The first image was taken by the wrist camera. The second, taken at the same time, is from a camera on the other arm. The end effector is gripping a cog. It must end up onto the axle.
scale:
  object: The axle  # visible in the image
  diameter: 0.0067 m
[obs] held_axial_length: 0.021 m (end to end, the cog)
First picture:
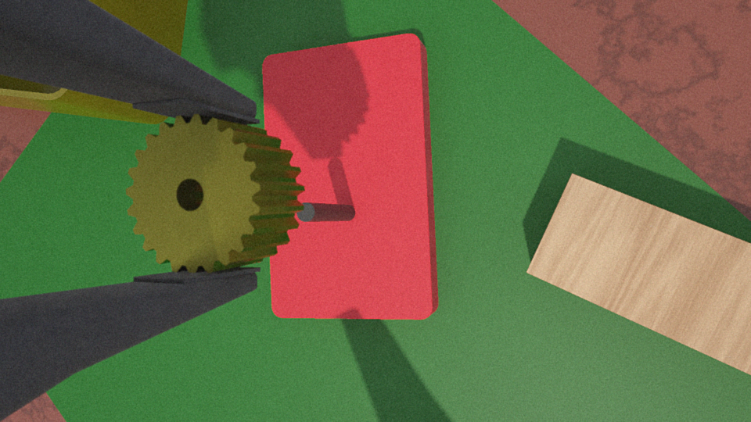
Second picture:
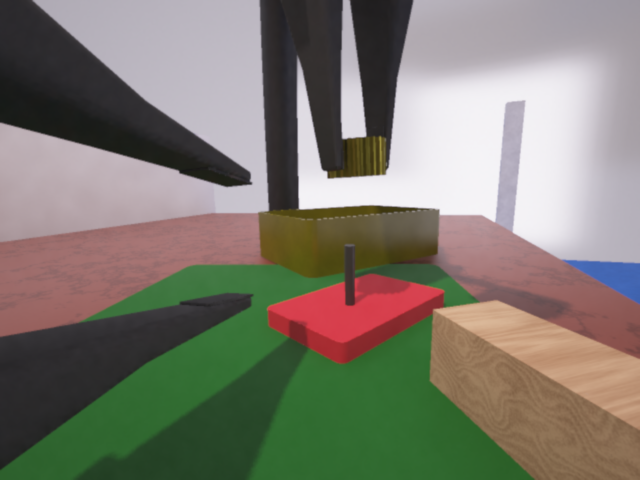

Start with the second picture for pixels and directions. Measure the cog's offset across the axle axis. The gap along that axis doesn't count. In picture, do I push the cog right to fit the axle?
No
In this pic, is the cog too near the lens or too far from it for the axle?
Too far
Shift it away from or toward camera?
Toward
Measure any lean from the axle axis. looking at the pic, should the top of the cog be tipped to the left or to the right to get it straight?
right
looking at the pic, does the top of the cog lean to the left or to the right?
left
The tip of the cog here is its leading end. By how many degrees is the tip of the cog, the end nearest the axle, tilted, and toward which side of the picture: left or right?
2° to the right
